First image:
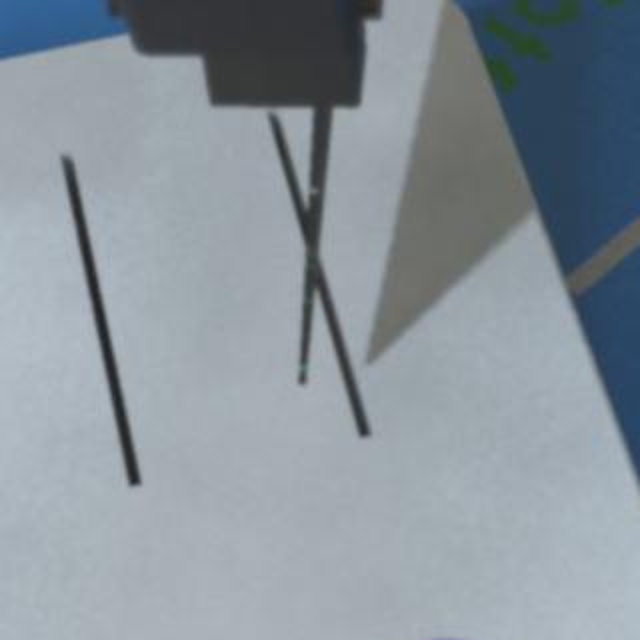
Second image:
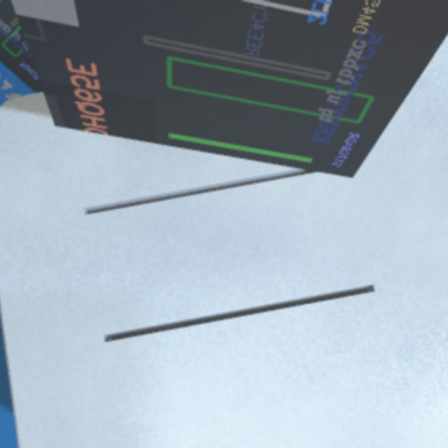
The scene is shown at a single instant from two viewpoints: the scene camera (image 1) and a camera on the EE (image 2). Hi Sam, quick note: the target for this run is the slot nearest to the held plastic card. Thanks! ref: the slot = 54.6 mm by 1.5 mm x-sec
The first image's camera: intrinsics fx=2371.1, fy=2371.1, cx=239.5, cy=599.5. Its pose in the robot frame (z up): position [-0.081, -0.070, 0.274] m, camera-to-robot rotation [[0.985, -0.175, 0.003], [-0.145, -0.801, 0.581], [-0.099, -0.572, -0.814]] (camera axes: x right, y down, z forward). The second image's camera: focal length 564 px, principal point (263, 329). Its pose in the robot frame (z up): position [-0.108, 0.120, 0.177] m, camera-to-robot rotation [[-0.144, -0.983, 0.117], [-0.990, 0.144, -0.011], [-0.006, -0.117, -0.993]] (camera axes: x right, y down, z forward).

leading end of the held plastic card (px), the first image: (322, 182)
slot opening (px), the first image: (316, 264)
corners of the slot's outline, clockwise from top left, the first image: (267, 114), (279, 112), (371, 430), (358, 433)
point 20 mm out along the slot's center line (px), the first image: (303, 141)
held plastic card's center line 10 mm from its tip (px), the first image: (325, 129)
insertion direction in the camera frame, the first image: [0.10, 0.57, 0.81]
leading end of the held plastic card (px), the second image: (209, 151)
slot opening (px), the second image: (216, 187)
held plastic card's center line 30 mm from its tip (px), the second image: (225, 31)
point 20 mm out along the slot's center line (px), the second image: (205, 143)
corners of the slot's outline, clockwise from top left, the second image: (87, 207), (342, 160), (344, 167), (88, 214)
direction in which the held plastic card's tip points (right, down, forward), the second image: [-0.16, 0.22, 0.96]
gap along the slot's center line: 13.3 mm
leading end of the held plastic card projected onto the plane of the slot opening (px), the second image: (215, 179)
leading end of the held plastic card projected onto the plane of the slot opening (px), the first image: (330, 262)

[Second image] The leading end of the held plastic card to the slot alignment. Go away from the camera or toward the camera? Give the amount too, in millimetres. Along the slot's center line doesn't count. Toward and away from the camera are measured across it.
toward, 1.6 mm

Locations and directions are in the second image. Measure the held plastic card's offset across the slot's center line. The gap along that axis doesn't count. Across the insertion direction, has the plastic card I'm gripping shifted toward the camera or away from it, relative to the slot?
It has shifted away from the camera.

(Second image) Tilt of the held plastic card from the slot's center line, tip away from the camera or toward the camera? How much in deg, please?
toward, 3.6 degrees

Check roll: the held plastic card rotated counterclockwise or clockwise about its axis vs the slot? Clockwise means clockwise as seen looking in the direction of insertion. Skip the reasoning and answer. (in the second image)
clockwise

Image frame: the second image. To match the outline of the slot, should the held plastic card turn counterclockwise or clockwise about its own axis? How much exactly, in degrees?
counterclockwise, 16.8 degrees

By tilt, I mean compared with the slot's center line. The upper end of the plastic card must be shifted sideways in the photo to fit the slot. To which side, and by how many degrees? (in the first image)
Left, 5.4°
